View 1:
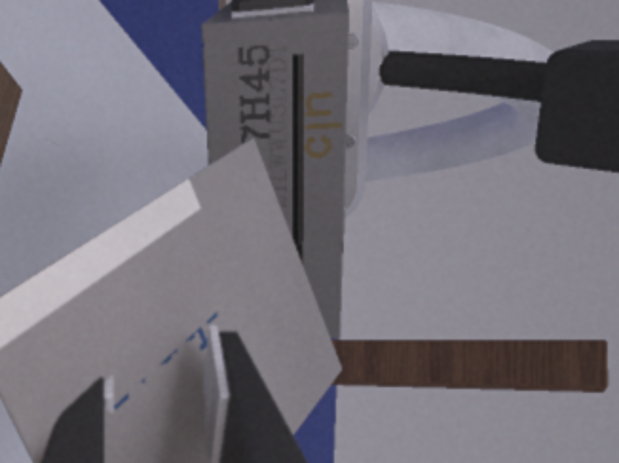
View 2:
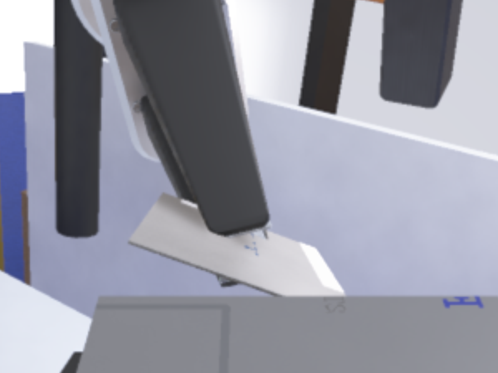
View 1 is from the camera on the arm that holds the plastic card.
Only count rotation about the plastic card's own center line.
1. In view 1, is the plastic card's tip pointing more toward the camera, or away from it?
Away
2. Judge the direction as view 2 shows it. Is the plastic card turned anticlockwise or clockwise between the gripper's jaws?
Clockwise
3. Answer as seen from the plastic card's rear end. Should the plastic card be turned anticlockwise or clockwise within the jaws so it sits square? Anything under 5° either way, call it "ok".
Clockwise
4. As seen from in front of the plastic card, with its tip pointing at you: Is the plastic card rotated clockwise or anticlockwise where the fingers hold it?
Clockwise
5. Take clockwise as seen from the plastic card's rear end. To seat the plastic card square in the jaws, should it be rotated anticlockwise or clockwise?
Clockwise
